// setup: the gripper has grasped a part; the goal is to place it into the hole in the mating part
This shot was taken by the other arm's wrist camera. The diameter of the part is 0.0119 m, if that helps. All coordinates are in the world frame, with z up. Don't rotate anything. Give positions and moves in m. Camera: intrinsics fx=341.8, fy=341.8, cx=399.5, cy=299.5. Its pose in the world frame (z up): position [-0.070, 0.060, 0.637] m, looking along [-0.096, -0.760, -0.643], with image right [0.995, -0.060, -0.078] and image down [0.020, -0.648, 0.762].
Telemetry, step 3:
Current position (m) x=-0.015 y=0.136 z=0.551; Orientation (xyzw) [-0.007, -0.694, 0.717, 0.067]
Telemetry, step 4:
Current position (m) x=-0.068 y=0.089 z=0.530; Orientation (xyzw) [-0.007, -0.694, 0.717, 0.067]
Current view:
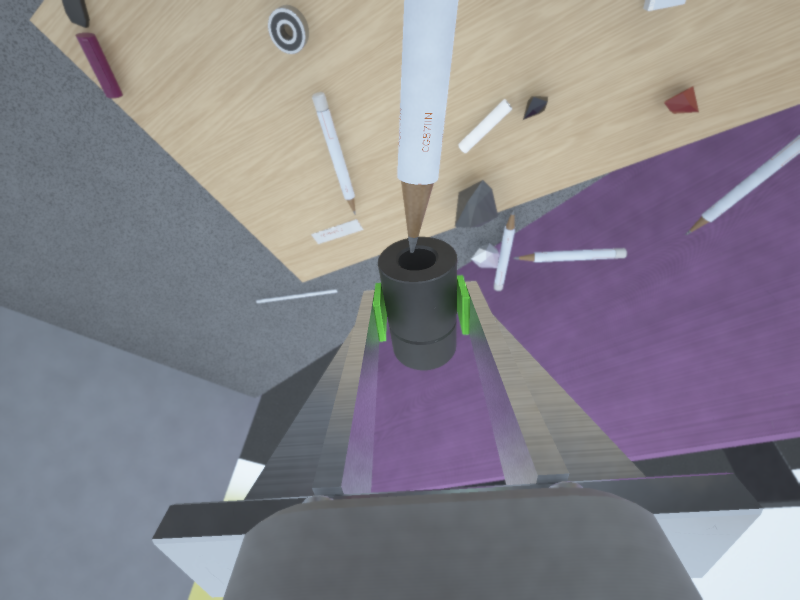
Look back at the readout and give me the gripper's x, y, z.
x=-0.068 y=0.089 z=0.530
